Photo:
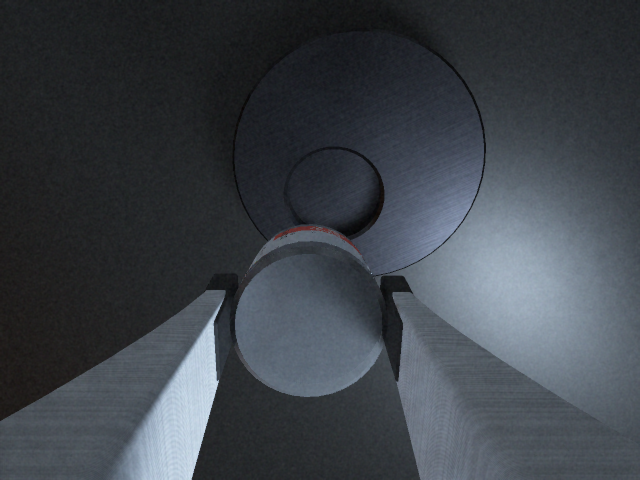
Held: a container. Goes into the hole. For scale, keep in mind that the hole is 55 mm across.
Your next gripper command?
Swing the container's back end 2° left and 14° farther from the camera, pivoting on its leading end. Move the container 9.5 mm right and 11.9 mm closer to the camera. Then guide it straight in.
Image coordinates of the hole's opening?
[333, 196]
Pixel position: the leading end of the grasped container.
[309, 281]
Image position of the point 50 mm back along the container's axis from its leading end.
[309, 320]
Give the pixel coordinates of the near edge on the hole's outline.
[337, 150]
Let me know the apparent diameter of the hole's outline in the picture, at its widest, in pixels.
94 px
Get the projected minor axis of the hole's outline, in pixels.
89 px
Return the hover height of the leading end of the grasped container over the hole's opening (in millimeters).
80.3 mm
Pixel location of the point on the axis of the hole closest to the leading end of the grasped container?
[333, 257]
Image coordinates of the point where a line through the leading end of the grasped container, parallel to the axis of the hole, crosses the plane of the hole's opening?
[316, 214]
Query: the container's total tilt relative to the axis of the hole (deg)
15°
